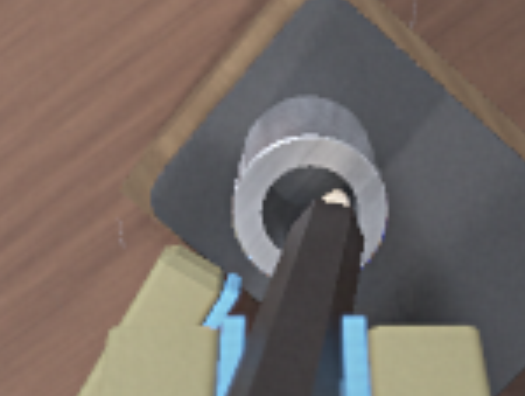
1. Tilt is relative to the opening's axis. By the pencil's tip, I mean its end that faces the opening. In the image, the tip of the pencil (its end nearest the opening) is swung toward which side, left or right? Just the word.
right
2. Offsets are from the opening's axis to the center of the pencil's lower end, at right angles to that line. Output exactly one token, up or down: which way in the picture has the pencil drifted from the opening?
up
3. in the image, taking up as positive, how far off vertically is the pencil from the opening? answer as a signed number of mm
+3.8 mm
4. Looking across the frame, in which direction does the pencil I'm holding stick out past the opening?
To the right.
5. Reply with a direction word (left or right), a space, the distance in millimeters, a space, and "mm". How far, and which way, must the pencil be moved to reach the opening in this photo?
left 4.9 mm
